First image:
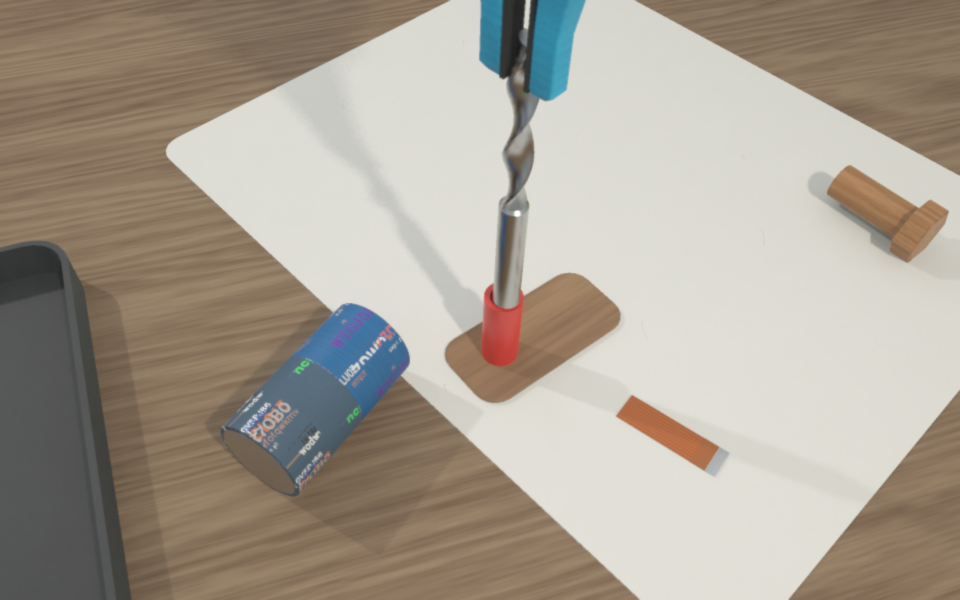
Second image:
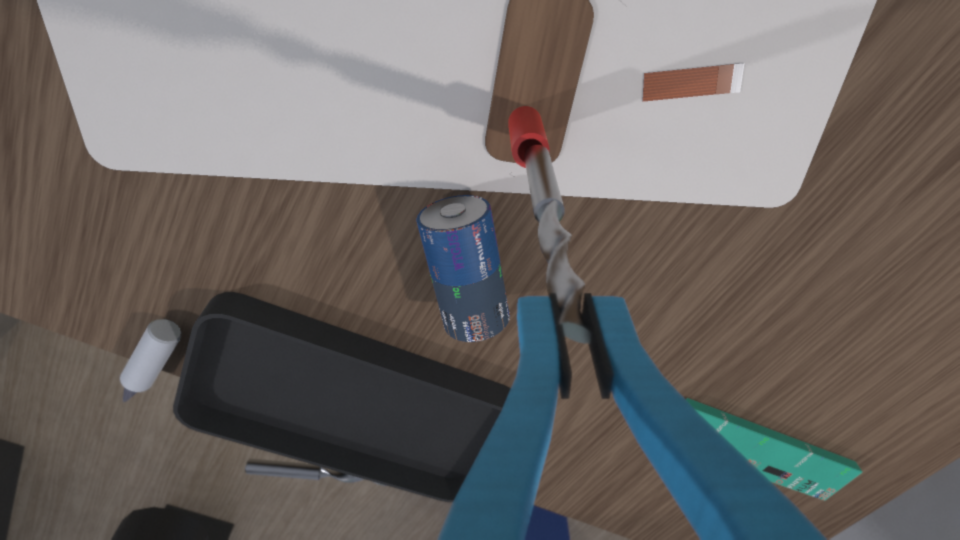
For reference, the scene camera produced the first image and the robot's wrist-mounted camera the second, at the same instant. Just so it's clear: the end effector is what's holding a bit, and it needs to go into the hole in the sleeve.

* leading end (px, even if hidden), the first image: [506, 299]
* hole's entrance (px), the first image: [503, 296]
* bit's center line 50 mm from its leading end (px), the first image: [514, 194]
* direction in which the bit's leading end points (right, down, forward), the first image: [-0.02, 0.62, 0.79]
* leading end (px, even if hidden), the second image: [536, 155]
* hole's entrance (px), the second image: [530, 151]
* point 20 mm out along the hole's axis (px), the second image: [535, 172]
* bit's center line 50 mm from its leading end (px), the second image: [550, 218]
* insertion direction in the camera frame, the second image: [0.00, -0.55, 0.84]
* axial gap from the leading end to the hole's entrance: 0.1 cm
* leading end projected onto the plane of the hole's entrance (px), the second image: [536, 154]
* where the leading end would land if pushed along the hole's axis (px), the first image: [506, 302]
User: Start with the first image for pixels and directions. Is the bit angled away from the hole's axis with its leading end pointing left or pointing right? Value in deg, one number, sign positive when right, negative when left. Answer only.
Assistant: 0
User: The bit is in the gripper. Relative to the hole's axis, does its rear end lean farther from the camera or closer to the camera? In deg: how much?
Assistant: 0°
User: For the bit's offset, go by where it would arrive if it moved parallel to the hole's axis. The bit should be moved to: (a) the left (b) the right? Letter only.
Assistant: a
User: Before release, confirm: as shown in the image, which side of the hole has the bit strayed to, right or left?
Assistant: Right
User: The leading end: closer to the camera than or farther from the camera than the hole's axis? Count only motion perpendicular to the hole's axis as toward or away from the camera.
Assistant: closer
